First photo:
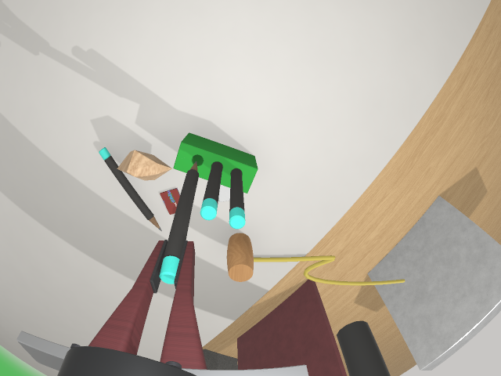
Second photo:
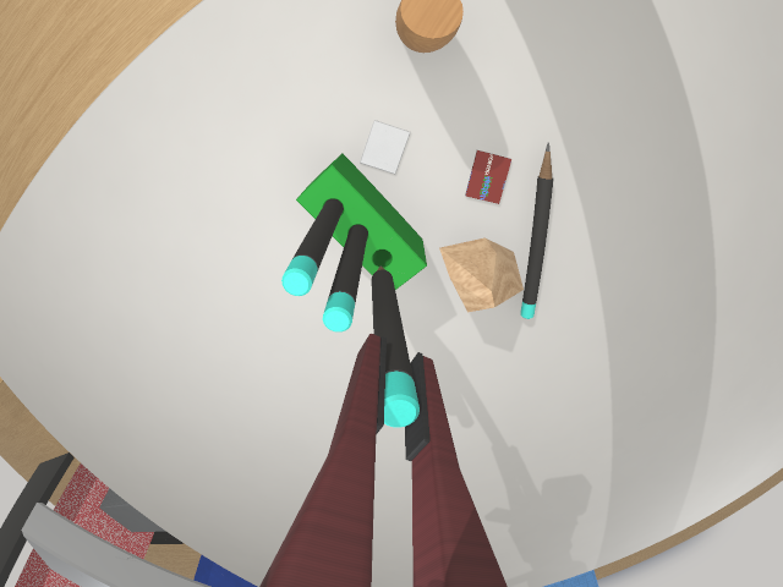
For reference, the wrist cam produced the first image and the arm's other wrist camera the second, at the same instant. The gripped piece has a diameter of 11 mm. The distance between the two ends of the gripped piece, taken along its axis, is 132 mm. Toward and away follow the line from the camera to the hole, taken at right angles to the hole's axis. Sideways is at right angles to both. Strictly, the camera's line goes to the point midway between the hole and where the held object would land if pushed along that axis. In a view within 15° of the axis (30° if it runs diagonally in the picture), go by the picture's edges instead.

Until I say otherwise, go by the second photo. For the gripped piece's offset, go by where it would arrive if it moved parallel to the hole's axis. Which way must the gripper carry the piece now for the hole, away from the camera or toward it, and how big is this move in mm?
Toward the camera, 1.3 mm.
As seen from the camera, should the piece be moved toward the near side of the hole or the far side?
near
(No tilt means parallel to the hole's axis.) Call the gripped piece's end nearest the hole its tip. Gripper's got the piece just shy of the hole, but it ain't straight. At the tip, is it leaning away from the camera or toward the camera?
Away
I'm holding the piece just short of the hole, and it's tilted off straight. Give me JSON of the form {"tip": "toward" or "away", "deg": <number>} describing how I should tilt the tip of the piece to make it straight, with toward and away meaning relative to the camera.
{"tip": "toward", "deg": 9}
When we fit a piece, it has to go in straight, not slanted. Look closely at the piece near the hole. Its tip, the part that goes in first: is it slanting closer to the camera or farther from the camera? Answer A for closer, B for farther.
B
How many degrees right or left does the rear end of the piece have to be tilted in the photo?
3° left.
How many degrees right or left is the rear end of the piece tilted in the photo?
3° right.
